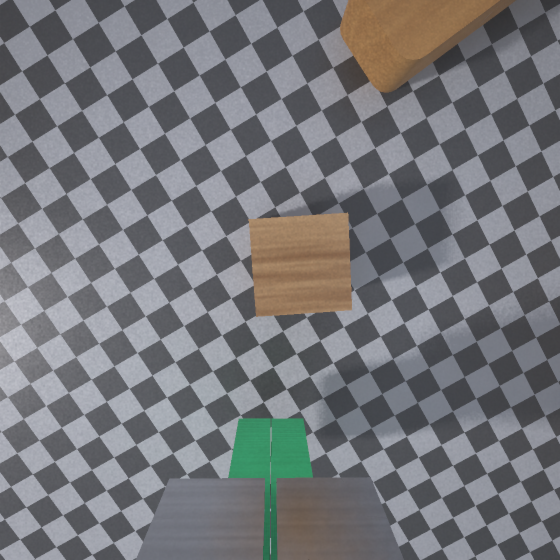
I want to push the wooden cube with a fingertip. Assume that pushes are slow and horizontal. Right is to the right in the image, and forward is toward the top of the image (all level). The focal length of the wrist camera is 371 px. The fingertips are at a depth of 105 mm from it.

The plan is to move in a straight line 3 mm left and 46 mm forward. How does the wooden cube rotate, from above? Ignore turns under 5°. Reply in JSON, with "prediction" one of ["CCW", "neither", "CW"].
{"prediction": "CW"}

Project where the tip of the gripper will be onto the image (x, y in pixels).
(258, 290)

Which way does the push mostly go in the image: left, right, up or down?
up
